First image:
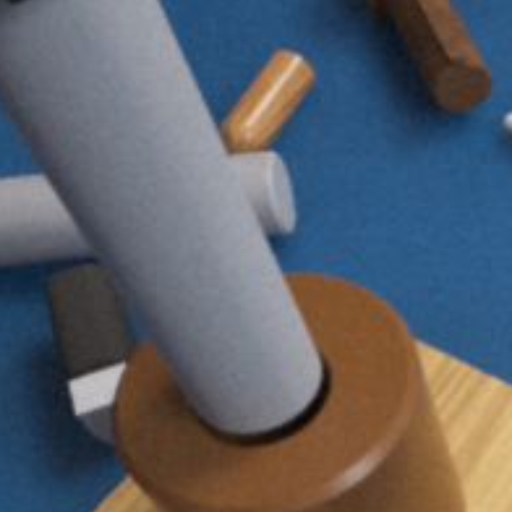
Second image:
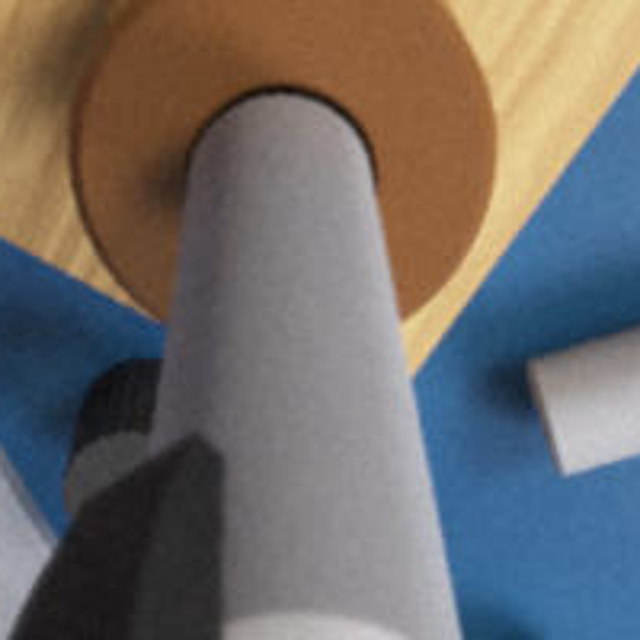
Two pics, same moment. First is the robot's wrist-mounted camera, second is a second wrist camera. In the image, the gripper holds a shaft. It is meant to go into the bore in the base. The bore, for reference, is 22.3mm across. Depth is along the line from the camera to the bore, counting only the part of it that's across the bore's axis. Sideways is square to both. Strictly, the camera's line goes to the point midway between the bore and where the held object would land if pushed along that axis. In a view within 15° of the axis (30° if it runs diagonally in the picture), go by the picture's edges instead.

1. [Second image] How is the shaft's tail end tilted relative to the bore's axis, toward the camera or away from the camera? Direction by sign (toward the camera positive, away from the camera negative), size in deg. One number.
0
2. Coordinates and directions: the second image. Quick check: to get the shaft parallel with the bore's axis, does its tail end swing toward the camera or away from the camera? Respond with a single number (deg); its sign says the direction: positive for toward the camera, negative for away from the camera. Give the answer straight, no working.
0
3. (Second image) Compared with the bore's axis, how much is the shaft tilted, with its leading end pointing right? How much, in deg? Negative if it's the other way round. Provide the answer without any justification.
0
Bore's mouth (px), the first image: [261, 389]
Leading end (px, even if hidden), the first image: [258, 382]
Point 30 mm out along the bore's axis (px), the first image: [197, 271]
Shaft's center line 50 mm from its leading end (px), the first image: [138, 162]
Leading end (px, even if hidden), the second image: [279, 183]
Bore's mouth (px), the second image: [281, 180]
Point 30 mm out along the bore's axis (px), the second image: [283, 276]
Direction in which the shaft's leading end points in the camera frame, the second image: [-0.01, -0.52, 0.85]
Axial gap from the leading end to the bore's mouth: 2 mm
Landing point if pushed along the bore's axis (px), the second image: [279, 179]
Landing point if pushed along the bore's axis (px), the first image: [260, 388]
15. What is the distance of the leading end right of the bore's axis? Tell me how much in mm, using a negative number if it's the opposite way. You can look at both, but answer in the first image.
0
